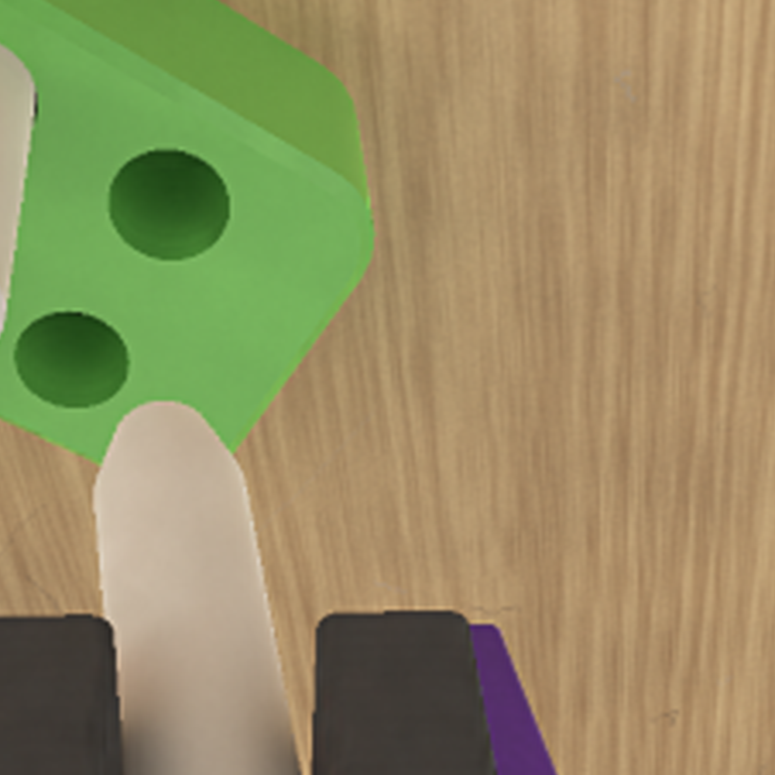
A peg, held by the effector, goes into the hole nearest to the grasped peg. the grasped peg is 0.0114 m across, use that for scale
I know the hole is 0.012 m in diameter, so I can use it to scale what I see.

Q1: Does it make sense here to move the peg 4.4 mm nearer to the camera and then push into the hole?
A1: Not yet. That move goes the wrong way. Swing the peg's back end 5° to the left, pivoting on its tip. Move the peg 4.4 mm further from the camera. Then slide it straight in.
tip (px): [162, 441]
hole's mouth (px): [169, 206]
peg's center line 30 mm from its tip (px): [200, 708]
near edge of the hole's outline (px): [170, 149]
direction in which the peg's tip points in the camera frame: [-0.17, -0.70, 0.70]
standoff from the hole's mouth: 45.5 mm
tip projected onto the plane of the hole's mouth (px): [167, 164]
